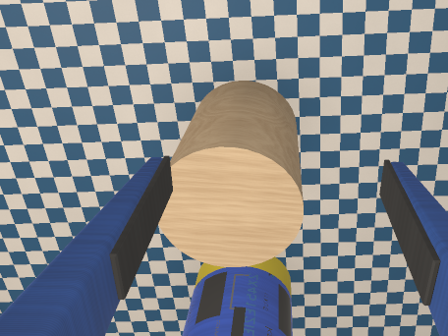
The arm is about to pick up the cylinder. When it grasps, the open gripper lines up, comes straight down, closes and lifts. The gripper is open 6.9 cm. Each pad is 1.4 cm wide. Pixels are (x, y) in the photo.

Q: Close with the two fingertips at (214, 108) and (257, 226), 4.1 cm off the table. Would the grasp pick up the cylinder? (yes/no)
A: yes
